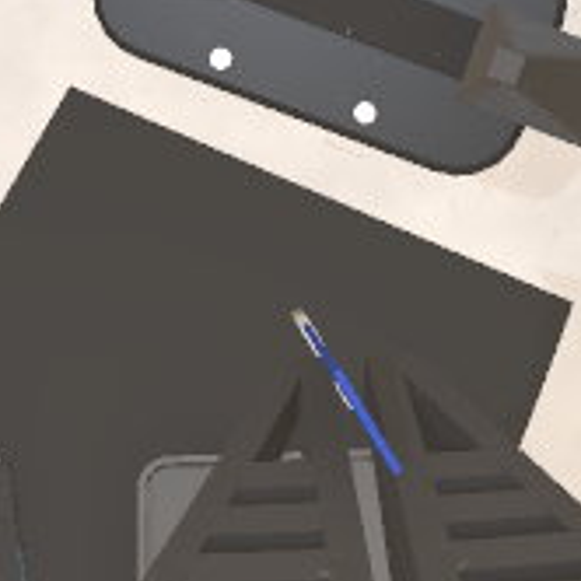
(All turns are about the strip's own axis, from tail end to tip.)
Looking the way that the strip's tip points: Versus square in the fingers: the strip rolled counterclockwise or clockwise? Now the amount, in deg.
30 degrees counterclockwise
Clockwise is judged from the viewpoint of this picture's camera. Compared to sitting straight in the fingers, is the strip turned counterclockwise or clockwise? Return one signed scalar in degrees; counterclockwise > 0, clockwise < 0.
+30
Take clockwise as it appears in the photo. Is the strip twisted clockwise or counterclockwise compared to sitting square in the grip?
Counterclockwise
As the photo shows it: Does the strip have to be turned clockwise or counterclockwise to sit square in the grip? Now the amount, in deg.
30 degrees clockwise
